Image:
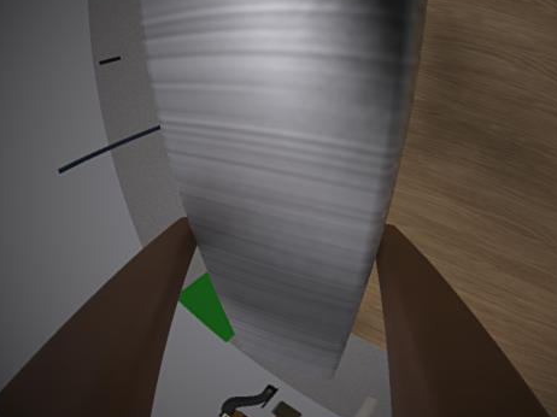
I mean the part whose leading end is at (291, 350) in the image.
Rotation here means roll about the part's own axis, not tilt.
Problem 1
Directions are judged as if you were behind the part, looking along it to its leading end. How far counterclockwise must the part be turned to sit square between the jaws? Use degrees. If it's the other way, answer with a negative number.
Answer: 16.6
